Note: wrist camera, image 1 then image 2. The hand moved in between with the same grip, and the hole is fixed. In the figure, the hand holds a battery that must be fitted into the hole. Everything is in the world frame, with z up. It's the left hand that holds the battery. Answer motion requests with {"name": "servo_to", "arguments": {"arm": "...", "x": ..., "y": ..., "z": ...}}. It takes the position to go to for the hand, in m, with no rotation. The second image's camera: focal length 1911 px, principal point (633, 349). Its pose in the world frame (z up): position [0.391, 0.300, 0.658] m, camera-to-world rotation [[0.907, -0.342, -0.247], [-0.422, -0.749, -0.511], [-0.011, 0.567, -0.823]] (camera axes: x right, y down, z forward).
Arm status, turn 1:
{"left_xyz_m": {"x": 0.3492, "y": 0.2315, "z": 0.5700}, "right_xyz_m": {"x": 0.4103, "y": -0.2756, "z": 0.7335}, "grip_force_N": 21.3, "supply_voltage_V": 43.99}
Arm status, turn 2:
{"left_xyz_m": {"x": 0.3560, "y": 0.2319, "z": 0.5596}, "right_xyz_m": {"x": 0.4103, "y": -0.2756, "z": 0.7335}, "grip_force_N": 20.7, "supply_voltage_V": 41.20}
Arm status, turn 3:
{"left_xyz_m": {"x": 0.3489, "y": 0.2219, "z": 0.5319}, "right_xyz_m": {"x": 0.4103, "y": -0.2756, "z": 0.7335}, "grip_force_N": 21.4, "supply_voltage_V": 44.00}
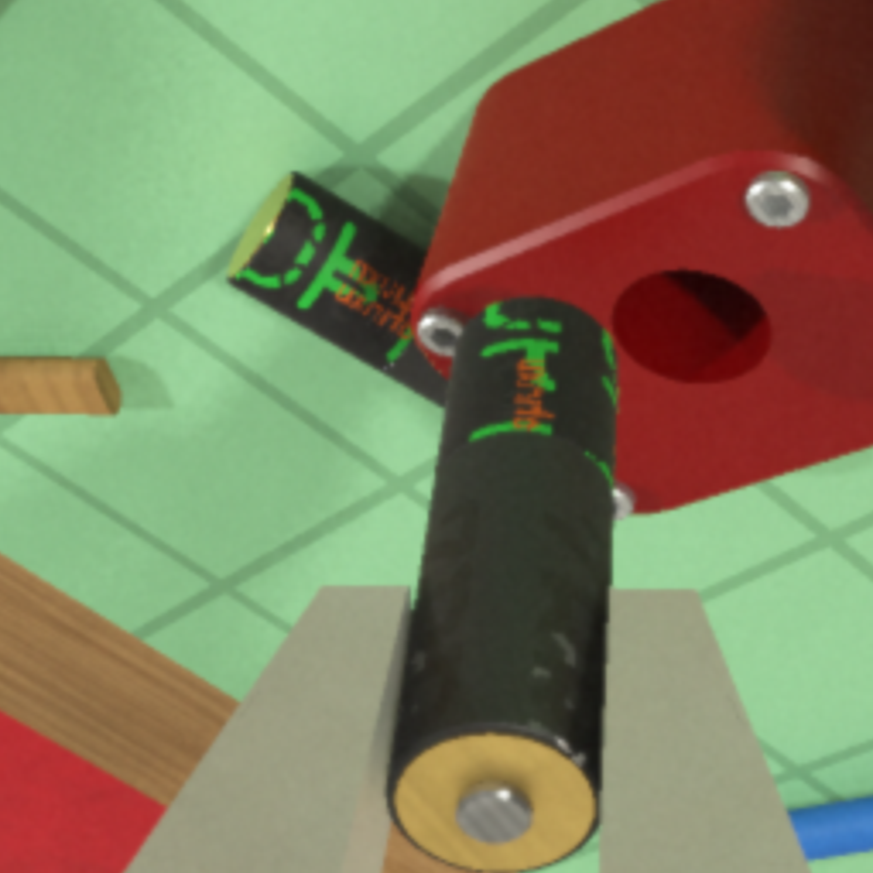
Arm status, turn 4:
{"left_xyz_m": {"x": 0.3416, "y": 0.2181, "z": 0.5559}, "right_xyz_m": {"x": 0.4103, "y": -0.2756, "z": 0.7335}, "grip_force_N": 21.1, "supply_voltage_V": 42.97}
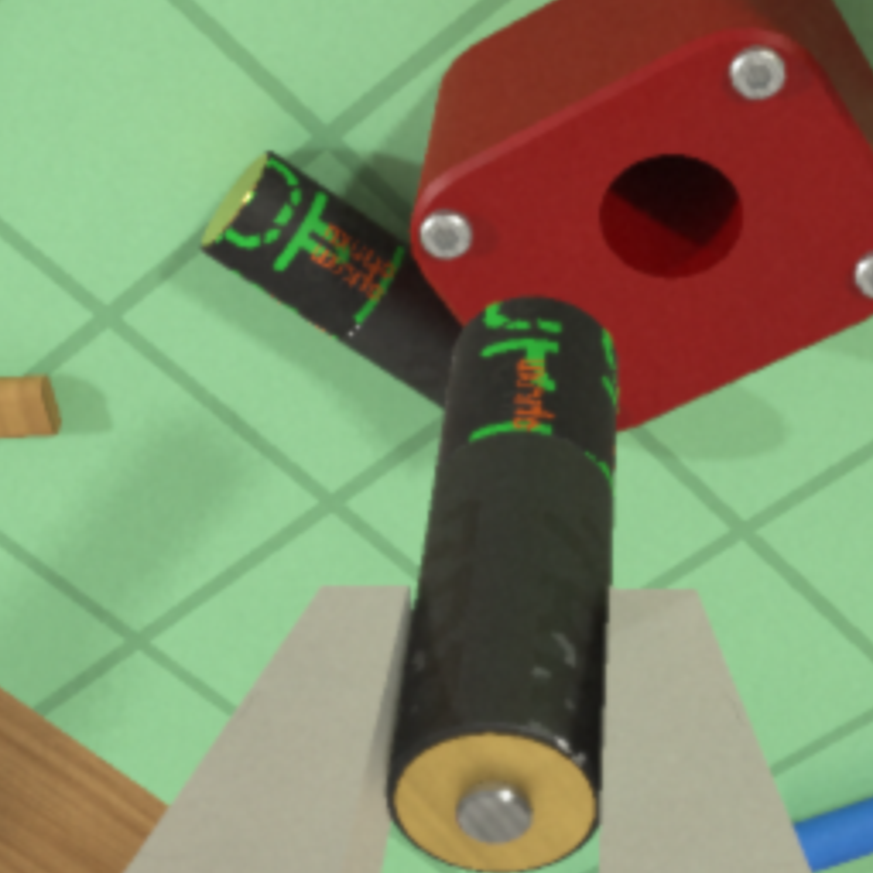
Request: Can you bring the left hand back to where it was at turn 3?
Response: {"name": "servo_to", "arguments": {"arm": "left", "x": 0.3489, "y": 0.2219, "z": 0.5319}}
